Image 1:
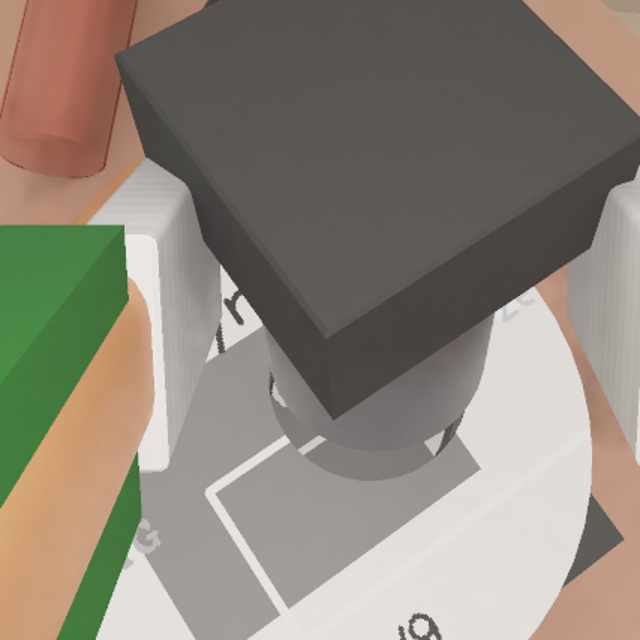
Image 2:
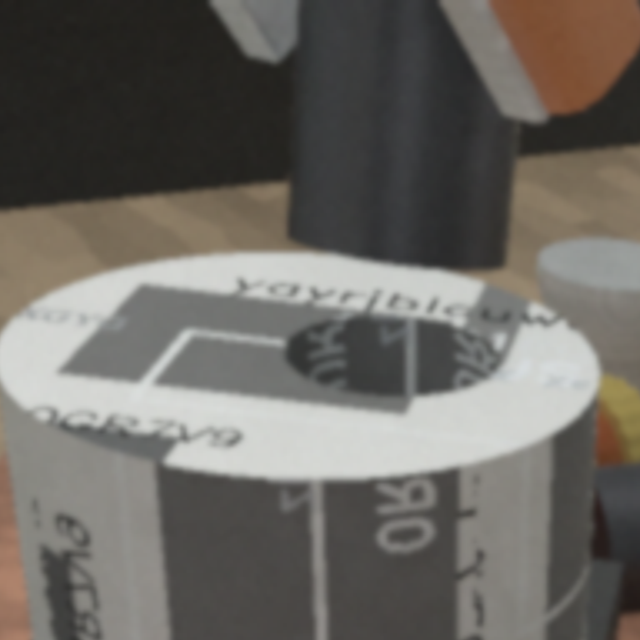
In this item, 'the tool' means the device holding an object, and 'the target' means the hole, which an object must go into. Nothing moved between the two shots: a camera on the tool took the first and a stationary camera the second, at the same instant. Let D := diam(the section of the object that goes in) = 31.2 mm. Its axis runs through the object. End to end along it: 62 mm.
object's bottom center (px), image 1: [377, 346]
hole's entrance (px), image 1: [369, 377]
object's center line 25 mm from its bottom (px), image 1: [377, 264]
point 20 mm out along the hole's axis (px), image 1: [380, 348]
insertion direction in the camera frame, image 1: [-0.09, 0.35, 0.93]
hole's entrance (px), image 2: [392, 354]
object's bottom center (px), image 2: [397, 249]
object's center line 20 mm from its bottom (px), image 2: [408, 104]
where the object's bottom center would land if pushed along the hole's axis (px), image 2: [399, 352]
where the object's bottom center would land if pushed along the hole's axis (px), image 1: [369, 369]

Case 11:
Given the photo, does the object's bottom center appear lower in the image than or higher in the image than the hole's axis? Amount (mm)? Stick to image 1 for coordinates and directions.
higher, 1.3 mm

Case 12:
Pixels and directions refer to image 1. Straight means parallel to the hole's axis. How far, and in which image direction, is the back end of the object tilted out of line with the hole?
4.5° to the left

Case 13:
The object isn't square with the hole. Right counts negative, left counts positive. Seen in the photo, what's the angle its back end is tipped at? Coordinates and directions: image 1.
4.5°

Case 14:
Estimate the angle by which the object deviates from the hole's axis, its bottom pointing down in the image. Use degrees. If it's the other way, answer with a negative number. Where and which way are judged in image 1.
10.7

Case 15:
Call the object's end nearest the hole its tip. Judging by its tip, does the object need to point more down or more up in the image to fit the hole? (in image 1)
up

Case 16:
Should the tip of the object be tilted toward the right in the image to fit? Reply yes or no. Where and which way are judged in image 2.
yes

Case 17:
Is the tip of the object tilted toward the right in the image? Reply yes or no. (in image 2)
no
